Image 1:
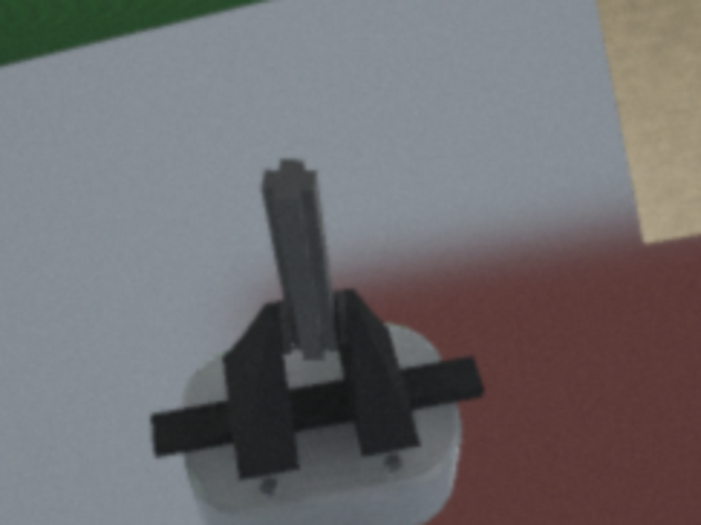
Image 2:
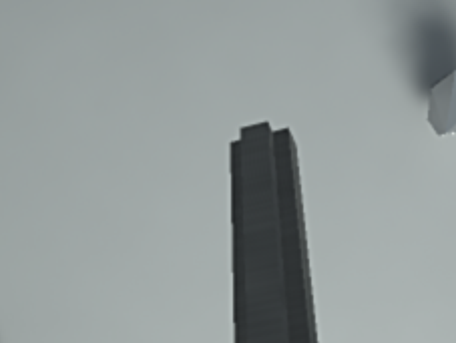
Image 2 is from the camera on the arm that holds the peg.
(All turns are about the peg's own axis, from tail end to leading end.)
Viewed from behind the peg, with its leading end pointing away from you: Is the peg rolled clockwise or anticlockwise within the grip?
Anticlockwise
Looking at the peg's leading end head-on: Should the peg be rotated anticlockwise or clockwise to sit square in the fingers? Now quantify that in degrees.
Anticlockwise, 16 deg
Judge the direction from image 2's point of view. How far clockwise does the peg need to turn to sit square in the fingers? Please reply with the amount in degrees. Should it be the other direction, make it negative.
16
